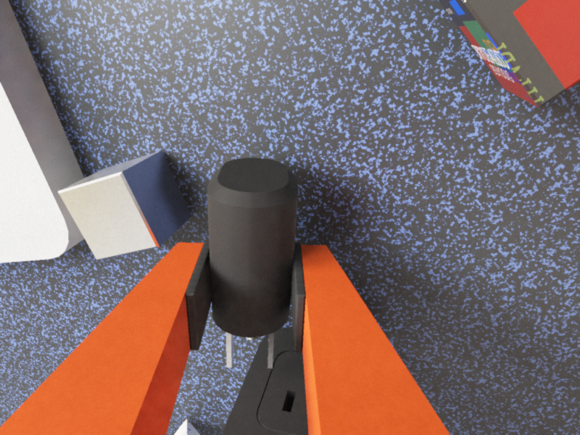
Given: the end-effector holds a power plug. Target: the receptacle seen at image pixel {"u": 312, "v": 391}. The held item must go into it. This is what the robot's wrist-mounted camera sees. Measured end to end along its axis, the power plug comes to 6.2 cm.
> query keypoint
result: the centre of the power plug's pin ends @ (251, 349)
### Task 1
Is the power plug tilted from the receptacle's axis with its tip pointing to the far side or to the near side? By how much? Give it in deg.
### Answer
1° to the far side

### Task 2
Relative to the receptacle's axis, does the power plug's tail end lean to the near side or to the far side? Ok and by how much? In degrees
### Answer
1° to the near side

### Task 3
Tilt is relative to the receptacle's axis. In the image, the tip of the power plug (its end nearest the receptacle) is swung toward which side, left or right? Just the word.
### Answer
left
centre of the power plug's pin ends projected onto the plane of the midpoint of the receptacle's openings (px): (251, 367)
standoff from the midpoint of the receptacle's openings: 8.5 mm

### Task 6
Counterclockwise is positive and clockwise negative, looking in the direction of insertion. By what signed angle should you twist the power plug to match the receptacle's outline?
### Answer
-14°

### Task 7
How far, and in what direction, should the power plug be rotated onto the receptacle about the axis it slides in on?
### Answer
14 degrees clockwise

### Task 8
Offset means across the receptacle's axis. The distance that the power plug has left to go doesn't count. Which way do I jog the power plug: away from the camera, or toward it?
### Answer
toward
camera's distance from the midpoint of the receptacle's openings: 13.8 cm

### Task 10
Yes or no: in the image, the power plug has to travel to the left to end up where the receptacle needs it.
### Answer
No
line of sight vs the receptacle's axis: 40°
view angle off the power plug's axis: 45°
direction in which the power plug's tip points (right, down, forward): [-0.05, 0.89, 0.45]
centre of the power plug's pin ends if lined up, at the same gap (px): (313, 372)
